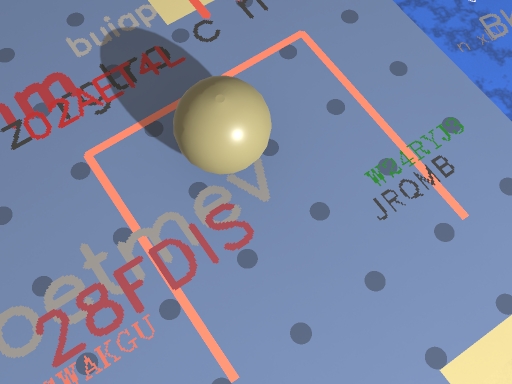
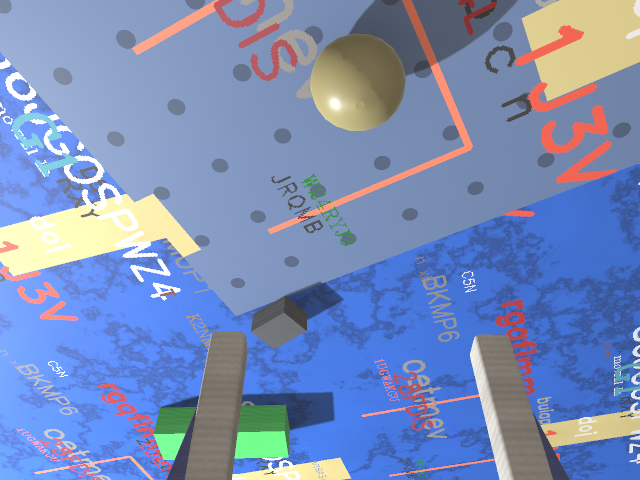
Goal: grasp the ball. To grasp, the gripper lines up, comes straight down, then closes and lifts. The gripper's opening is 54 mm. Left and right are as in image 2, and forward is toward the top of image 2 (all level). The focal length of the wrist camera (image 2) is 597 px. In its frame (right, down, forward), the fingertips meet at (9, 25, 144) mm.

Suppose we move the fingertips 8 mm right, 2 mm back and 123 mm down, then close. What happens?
The fingers miss it, and close on air.
